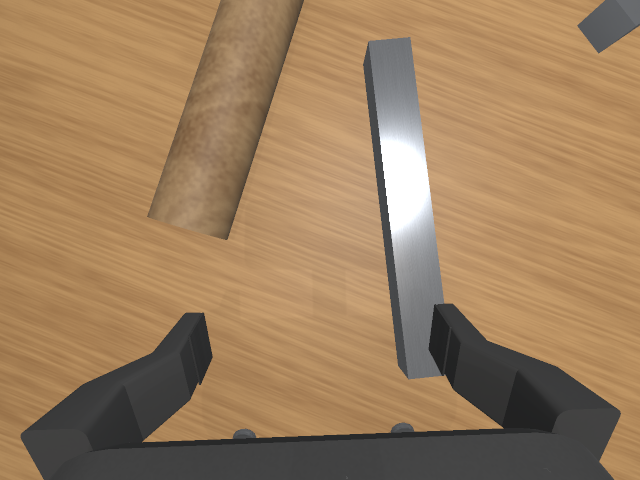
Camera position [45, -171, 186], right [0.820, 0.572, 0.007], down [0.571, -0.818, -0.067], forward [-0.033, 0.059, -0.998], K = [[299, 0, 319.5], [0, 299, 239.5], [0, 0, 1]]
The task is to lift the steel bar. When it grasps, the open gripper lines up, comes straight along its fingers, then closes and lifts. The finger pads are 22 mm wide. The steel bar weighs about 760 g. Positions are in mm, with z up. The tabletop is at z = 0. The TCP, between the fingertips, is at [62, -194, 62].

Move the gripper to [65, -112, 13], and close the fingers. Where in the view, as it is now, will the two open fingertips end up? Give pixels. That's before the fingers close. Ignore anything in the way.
[326, 198] and [480, 193]

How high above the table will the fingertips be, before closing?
13 mm

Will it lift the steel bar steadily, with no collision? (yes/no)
yes

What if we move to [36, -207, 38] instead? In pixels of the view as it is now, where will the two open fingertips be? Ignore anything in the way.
[166, 312] and [352, 306]

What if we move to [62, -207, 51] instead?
[201, 352] and [405, 344]

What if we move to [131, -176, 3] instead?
[356, 350] and [506, 345]

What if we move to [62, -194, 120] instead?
[107, 404] and [534, 388]

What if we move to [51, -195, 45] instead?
[201, 311] and [395, 304]

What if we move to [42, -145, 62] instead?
[239, 205] and [455, 198]

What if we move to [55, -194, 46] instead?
[208, 316] and [404, 309]
